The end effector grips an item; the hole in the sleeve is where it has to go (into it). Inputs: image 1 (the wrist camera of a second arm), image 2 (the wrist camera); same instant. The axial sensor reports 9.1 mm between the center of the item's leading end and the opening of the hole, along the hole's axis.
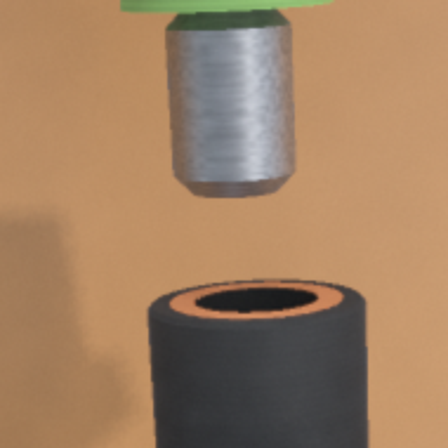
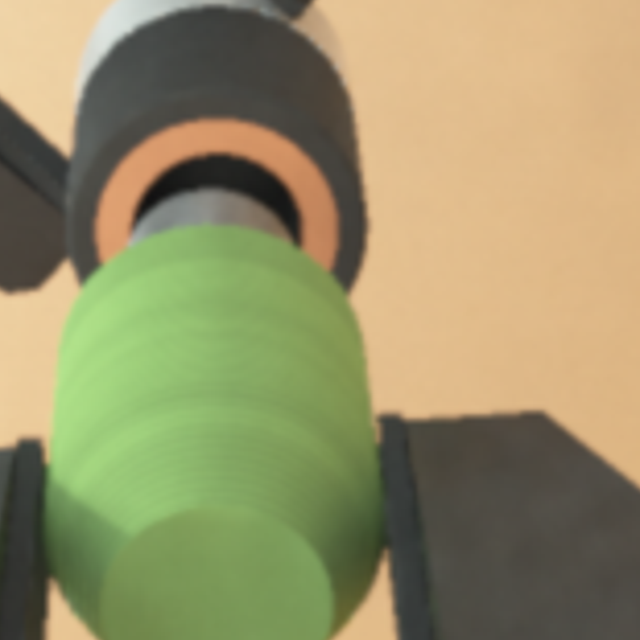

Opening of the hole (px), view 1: (256,300)
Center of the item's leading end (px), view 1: (235,191)
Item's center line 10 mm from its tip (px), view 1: (229,60)
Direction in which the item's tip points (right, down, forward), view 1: [0.04, 0.92, 0.38]
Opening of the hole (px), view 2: (217,233)
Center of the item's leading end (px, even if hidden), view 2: (210,261)
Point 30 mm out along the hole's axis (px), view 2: (222,462)
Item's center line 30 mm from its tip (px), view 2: (214,509)
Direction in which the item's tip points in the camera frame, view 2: [-0.02, -0.51, 0.86]
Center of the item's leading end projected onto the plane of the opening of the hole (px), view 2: (209,199)
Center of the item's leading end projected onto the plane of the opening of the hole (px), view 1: (240,305)

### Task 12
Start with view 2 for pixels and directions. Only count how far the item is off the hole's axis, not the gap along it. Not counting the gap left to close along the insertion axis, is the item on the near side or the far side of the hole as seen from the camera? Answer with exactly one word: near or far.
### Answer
near

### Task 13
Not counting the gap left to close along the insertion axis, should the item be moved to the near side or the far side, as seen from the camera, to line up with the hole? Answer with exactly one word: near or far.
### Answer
far

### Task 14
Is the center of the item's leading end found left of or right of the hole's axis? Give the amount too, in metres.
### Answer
Left, 0.0005 m
